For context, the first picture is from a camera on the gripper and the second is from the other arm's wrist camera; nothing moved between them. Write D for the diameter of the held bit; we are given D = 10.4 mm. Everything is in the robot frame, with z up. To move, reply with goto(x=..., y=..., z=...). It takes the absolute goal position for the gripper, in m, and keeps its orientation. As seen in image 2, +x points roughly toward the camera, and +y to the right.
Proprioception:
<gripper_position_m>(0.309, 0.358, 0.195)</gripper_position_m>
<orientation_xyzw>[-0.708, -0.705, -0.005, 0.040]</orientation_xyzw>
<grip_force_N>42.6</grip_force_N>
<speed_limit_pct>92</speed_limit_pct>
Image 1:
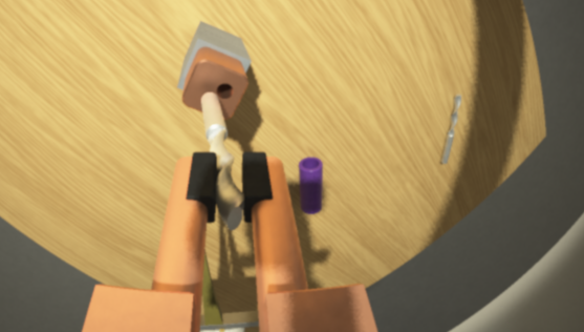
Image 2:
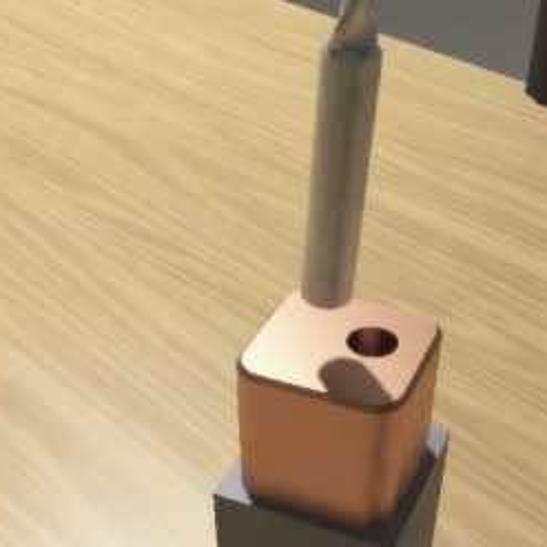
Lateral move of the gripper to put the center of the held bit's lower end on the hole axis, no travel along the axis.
goto(x=0.308, y=0.368, z=0.195)
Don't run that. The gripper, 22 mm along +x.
goto(x=0.331, y=0.358, z=0.195)
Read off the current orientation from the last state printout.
[-0.708, -0.705, -0.005, 0.040]
